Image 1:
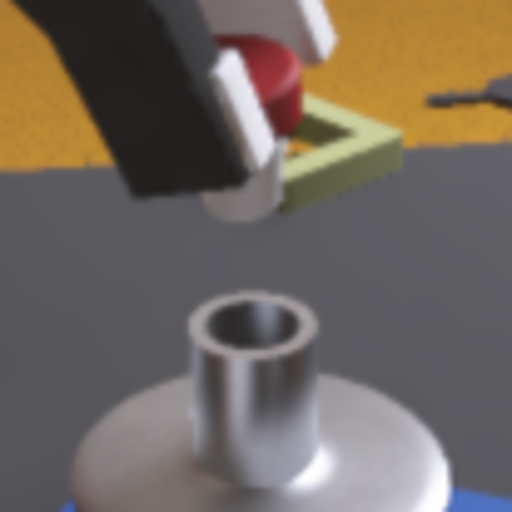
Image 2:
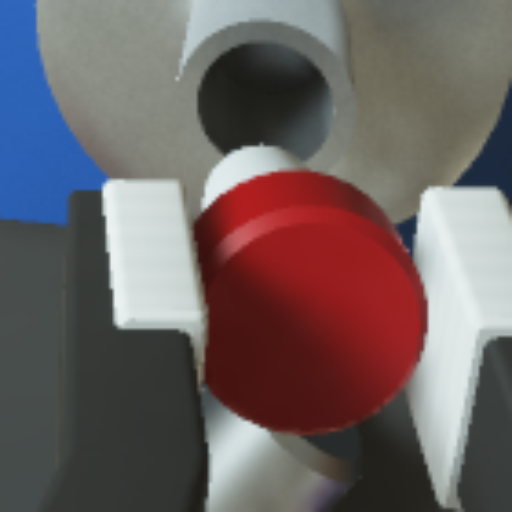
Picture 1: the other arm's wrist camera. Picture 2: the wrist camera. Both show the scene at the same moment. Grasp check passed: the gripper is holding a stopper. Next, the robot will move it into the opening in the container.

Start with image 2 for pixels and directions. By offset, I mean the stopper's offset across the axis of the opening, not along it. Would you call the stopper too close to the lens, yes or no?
No
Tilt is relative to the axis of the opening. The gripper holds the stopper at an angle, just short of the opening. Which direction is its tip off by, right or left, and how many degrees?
Left, 11 degrees
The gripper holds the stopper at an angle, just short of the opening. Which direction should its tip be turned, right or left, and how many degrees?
Right, 11 degrees
